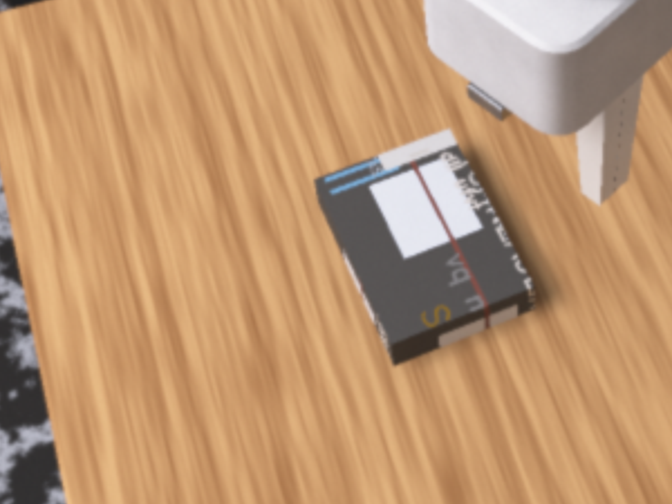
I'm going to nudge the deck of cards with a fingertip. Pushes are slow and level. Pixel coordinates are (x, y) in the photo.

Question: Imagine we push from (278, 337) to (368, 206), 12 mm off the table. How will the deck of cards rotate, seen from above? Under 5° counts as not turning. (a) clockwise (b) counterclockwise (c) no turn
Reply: a
